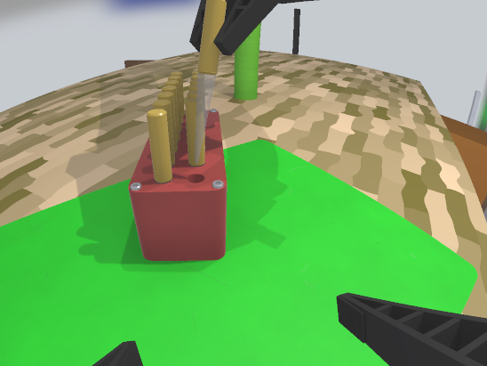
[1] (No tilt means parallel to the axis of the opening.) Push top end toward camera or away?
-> toward

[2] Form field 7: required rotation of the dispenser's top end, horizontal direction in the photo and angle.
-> Left, 9°
